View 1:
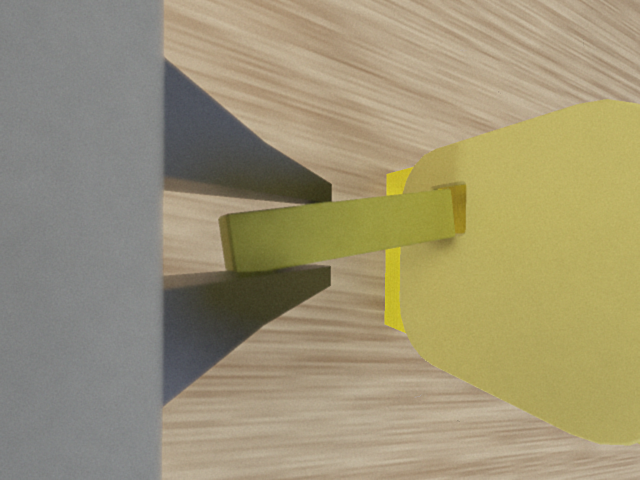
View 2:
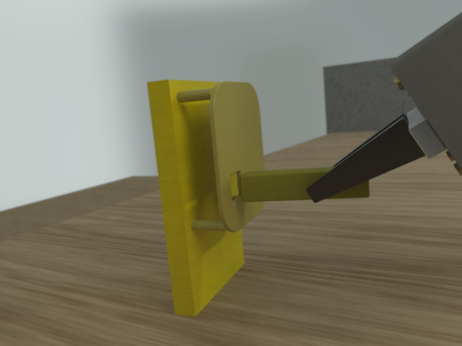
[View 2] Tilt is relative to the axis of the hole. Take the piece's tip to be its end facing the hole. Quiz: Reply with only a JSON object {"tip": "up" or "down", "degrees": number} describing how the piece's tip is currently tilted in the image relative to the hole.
{"tip": "down", "degrees": 2}
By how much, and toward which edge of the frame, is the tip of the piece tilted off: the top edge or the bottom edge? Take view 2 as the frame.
2° toward the bottom edge
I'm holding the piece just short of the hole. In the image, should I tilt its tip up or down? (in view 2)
Up
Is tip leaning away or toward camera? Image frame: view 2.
toward
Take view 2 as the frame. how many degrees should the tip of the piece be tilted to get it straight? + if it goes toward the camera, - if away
-8°
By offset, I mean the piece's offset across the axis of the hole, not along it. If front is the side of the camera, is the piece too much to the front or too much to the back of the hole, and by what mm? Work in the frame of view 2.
Too much to the back, 1.2 mm.
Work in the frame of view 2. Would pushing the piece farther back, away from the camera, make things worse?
Yes
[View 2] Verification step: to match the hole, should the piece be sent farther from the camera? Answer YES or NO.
NO
